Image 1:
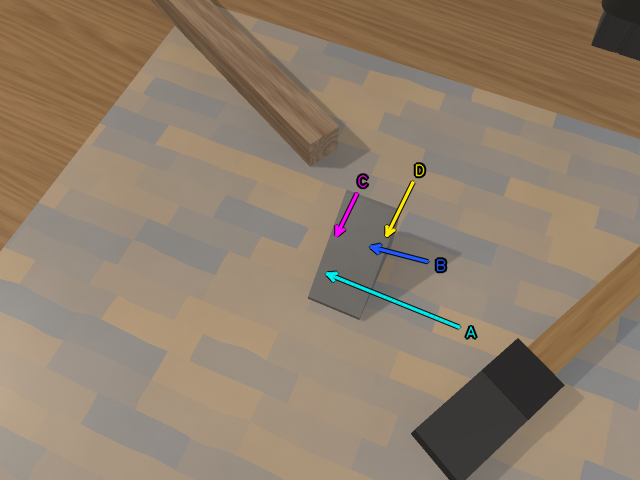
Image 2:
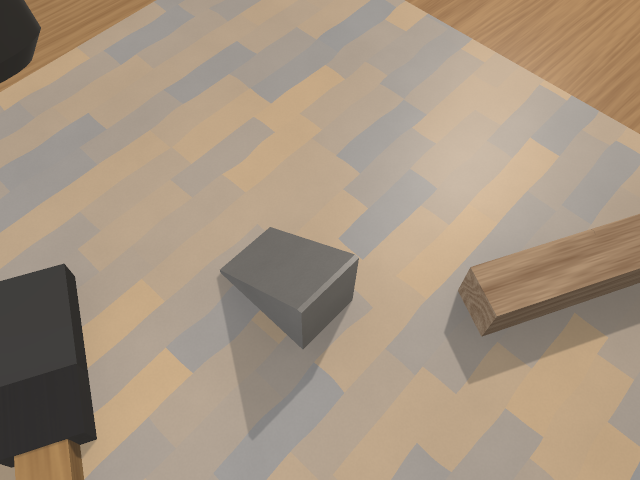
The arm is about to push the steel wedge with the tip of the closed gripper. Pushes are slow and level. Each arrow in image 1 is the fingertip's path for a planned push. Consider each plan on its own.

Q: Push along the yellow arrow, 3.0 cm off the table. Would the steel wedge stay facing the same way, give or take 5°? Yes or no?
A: No

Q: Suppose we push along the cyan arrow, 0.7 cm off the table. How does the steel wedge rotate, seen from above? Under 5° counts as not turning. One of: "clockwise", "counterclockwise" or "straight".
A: clockwise

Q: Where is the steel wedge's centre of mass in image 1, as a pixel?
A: [357, 249]
